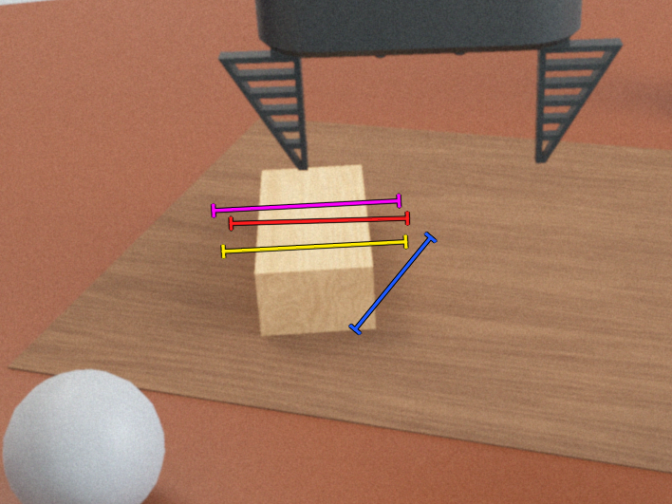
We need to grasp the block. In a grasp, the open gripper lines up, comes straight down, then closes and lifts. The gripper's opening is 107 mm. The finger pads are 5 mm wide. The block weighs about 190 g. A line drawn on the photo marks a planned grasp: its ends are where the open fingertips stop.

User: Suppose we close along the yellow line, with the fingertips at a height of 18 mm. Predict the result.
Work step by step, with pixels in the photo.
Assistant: Open fingertips: [223, 251] and [405, 241]
Way in: clear.
The fingers overlap it by 21 mm from their tips.
Width at the pads: 61 mm
Once gripped, the pads press on it head-on.
Weight: about 190 g
Center of mass: [314, 244], 1 mm horizontally from the middle of where it's gripped
The pads can hold that.
Answer: It's held firmly, and lifts cleanly.
